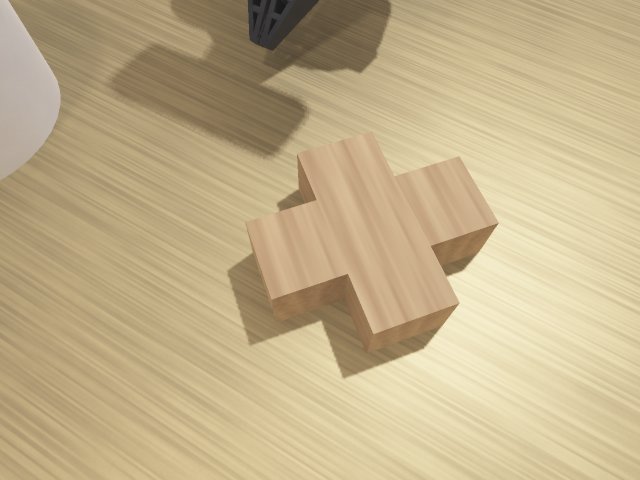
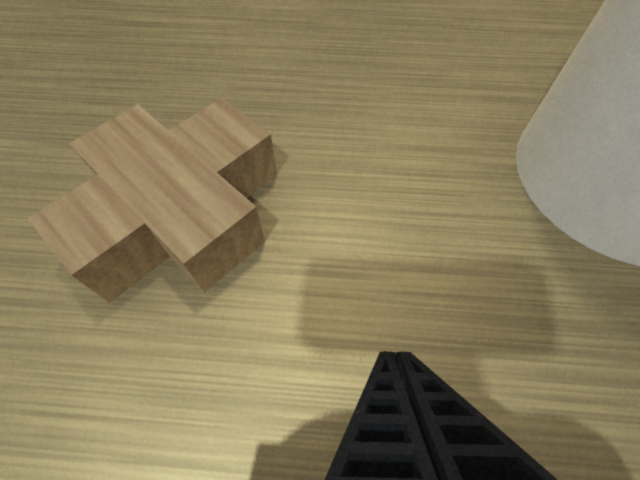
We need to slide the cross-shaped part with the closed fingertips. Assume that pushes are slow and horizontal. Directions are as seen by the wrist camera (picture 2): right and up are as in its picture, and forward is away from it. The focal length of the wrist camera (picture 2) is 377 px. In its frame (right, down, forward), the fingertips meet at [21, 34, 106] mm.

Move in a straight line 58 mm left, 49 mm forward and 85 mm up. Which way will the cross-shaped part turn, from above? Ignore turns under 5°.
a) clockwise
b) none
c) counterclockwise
c

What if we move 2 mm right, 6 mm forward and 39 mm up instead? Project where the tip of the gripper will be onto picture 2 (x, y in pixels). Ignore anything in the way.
[398, 225]
